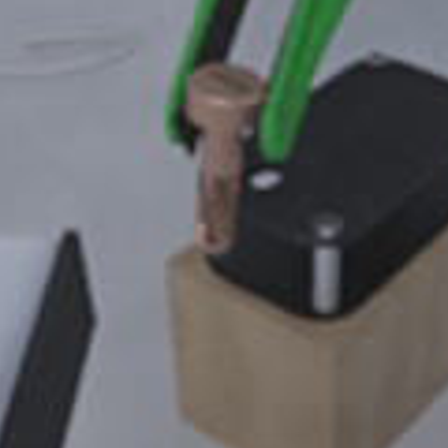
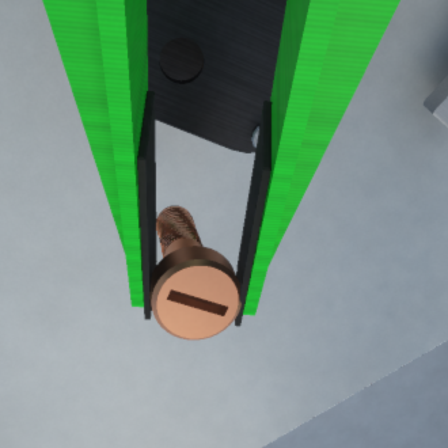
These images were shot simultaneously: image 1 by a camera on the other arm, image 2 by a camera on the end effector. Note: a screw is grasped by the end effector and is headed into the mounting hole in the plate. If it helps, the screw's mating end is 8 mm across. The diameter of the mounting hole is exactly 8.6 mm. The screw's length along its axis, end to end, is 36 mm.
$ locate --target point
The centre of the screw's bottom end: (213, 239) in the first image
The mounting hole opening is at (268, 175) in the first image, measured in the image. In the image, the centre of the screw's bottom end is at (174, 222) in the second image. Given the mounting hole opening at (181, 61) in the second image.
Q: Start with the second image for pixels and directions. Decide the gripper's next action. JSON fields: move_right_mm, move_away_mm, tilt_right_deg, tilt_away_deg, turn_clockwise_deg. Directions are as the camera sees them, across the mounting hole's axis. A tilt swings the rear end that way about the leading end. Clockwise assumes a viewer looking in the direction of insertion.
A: {"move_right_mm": 3.2, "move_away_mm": -31.2, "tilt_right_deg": -6, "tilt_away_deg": 4, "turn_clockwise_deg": 0}
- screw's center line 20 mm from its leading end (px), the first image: (221, 154)
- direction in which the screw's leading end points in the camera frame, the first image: [-0.14, 0.87, 0.47]
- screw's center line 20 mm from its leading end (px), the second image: (186, 262)
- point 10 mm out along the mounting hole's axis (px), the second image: (183, 74)
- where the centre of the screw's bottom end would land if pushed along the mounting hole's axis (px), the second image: (174, 210)
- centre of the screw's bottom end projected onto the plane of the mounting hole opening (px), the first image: (214, 262)
